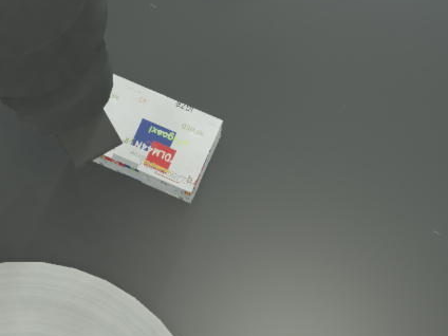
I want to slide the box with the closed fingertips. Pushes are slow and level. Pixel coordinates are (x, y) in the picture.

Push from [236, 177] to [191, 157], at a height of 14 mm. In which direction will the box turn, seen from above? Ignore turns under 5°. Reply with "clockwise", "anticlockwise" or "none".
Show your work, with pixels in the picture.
In the picture, it goes mostly left.
The center of mass is at [147, 137].
The push's line passes through the center of mass.
Pushing left, through the center of mass, slides it with almost no turn.
Answer: none
